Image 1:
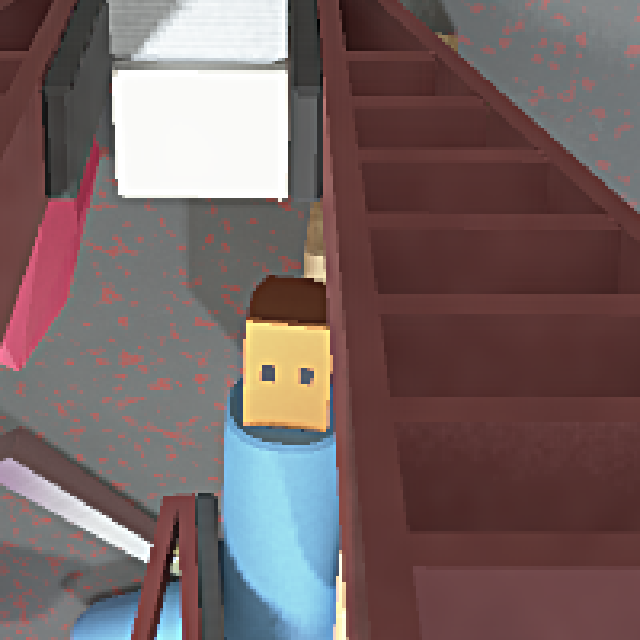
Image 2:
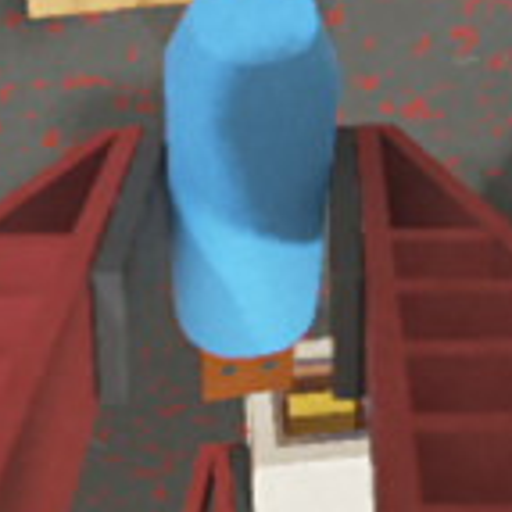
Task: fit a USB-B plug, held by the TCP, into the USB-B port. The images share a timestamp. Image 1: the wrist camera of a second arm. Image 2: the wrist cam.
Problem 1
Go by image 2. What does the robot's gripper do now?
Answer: Swing the USB-B plug's rear end 2 degrees left and 4 degrees away from the camera, pivoting on its tip. Twist it 3 degrees clockwise, as seen from its rear end. Move the USB-B plug 7.6 mm right and 3.5 mm away from the camera. Then guide it straight in.
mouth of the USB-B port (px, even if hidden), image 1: (208, 155)
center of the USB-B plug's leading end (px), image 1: (292, 299)
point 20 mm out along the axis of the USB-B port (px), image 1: (213, 327)
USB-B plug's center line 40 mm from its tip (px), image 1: (277, 624)
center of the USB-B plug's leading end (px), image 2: (241, 359)
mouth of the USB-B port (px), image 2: (321, 399)
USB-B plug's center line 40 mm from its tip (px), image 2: (251, 102)
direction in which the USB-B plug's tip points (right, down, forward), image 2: [-0.05, 0.64, 0.76]
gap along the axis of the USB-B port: 14.0 mm
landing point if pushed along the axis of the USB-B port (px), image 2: (245, 432)
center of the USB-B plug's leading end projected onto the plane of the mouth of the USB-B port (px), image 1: (293, 174)
